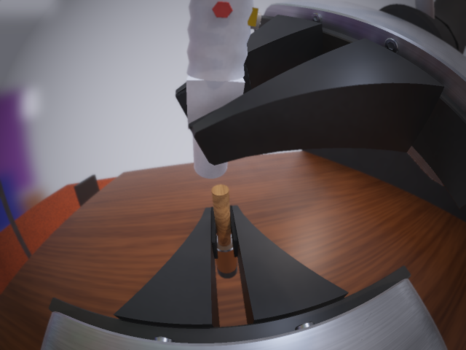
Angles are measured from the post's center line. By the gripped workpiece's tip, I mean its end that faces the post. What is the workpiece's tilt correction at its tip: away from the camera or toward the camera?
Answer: The tip needs 16° toward the camera.

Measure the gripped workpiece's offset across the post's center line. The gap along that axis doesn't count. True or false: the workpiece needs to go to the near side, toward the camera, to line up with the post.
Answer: False

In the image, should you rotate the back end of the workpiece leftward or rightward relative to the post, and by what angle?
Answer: Leftward, 5°

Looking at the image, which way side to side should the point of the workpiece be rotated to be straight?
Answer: Right

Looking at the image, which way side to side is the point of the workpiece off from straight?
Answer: Left

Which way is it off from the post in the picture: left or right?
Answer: Left
